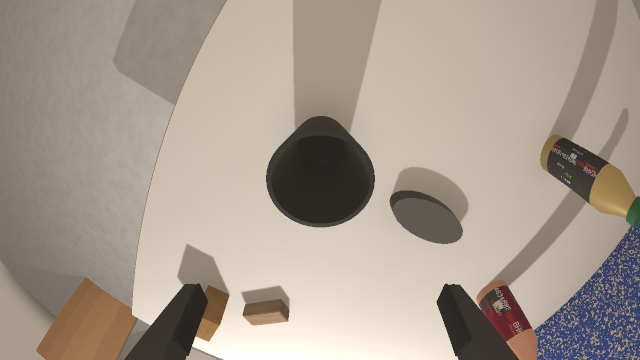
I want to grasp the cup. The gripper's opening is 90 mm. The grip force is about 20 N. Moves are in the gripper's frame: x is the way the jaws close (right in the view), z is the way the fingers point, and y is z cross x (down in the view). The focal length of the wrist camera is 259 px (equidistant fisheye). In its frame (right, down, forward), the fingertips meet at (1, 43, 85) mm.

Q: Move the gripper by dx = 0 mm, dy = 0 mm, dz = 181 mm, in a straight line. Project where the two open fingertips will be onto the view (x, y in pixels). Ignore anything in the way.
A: (276, 141) and (368, 141)

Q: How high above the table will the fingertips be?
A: 9 mm

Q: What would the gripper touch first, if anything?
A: Nothing
